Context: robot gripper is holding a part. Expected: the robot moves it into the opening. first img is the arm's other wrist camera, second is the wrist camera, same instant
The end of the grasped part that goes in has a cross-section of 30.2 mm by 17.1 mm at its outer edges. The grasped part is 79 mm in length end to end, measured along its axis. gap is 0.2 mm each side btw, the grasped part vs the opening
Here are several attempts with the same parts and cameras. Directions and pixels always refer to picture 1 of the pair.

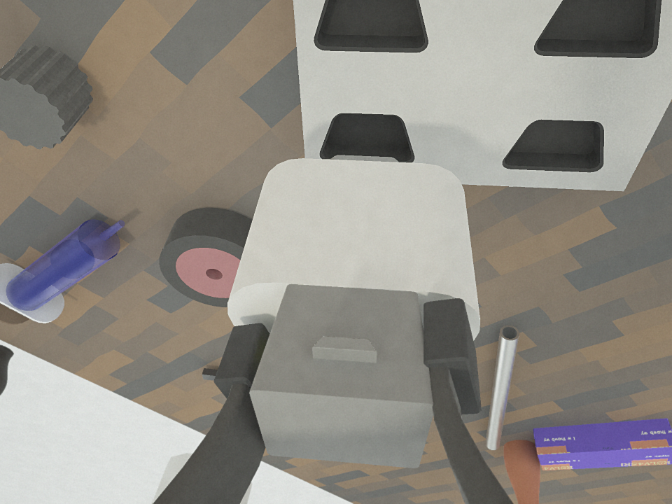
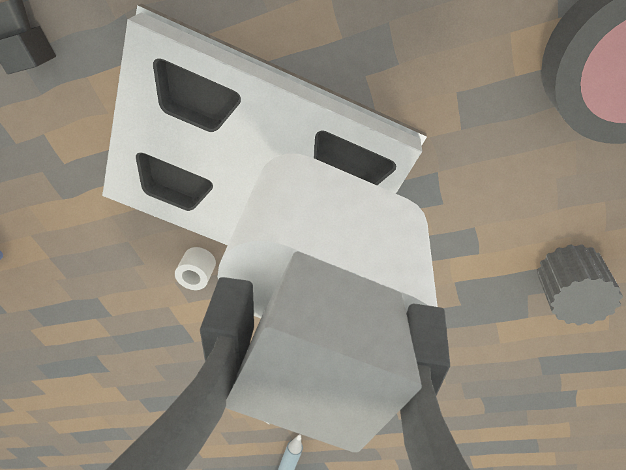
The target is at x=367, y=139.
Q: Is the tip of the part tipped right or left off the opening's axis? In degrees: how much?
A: 0°

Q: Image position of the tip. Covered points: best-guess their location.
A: x=363, y=178

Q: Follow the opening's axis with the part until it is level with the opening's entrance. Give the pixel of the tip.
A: x=367, y=139

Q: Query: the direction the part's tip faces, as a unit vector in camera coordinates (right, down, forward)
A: [0.09, -0.73, 0.68]

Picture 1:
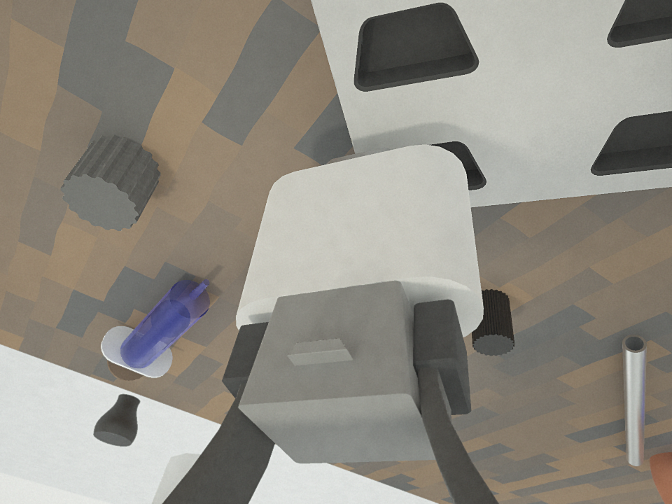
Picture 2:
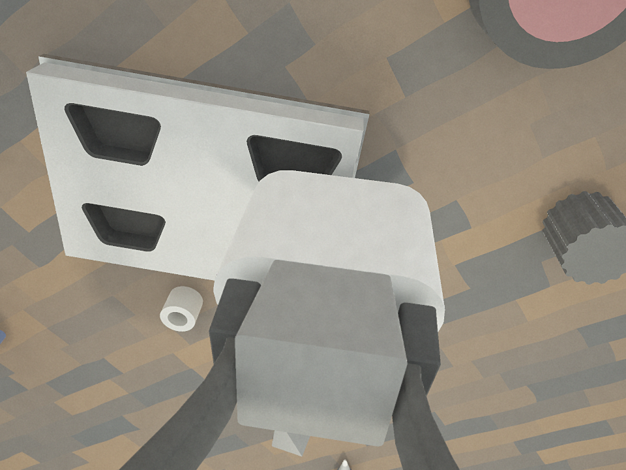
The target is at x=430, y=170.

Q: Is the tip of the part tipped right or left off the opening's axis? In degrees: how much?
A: left, 2°

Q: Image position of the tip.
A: x=365, y=174

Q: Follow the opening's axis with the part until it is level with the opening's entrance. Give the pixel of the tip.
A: x=366, y=164

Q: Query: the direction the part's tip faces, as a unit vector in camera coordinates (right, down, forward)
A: [0.09, -0.74, 0.66]

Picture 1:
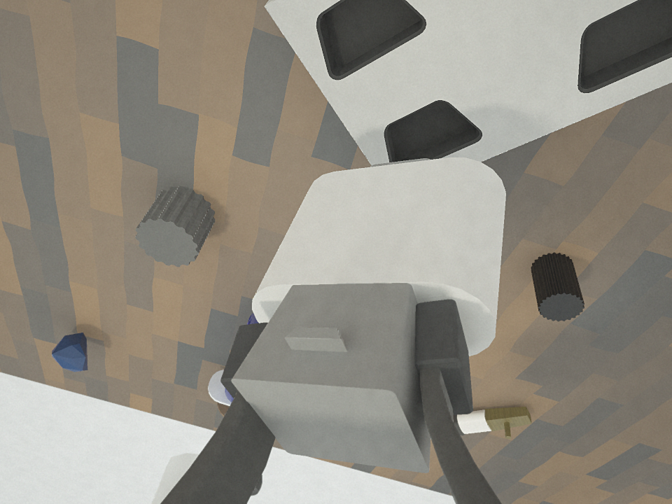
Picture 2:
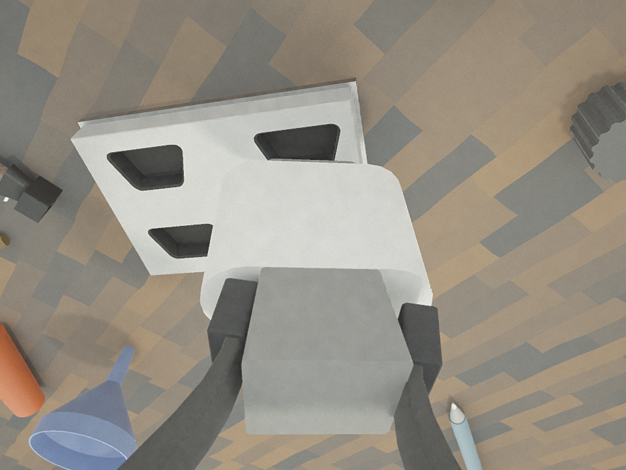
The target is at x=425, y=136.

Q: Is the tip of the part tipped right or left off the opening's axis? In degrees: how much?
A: right, 7°

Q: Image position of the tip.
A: x=405, y=183

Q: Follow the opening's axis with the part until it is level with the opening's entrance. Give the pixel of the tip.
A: x=408, y=146

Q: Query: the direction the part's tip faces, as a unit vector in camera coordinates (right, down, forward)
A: [0.28, -0.69, 0.67]

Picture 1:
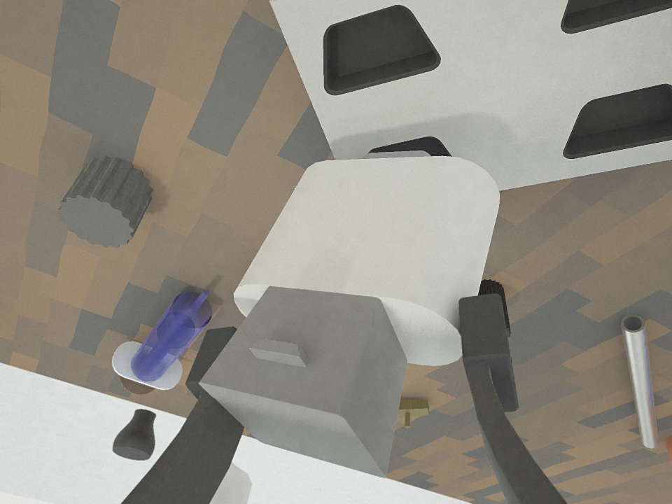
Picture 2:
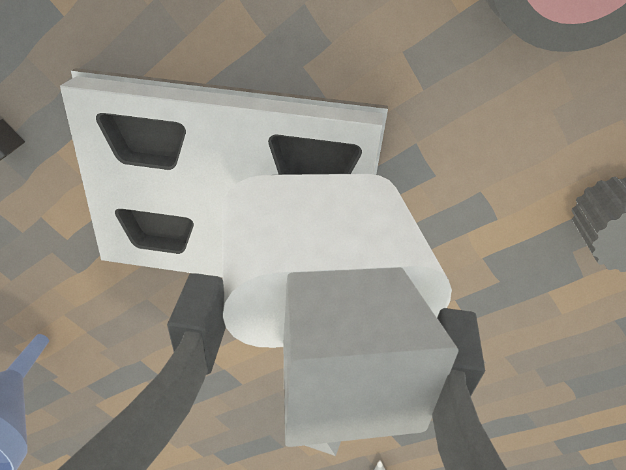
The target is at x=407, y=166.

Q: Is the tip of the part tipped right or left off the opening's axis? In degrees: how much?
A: right, 16°

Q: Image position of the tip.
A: x=401, y=173

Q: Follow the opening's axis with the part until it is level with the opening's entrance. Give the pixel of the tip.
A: x=402, y=151

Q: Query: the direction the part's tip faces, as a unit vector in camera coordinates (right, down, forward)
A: [0.35, -0.75, 0.56]

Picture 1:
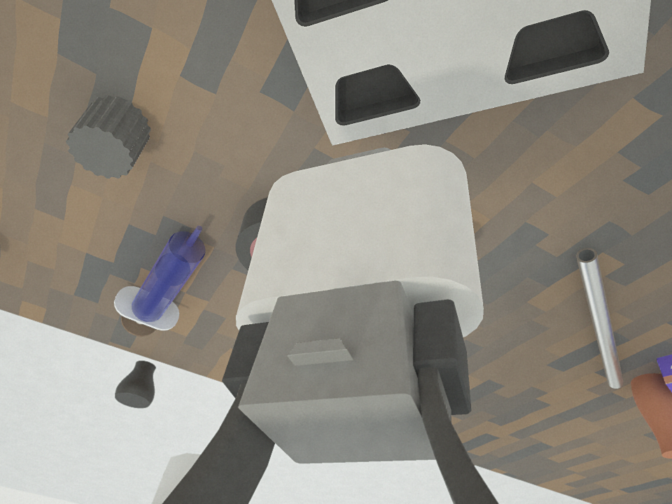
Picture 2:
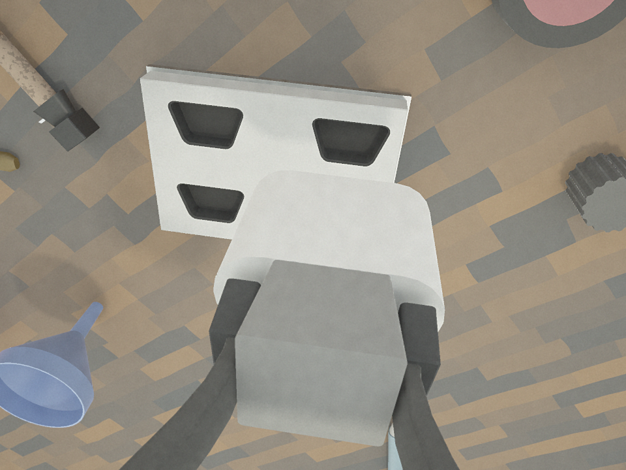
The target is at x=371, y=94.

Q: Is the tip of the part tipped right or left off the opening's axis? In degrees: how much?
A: 0°

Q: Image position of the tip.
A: x=365, y=174

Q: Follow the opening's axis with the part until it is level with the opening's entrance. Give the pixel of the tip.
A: x=371, y=94

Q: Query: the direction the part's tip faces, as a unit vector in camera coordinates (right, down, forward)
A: [0.09, -0.74, 0.66]
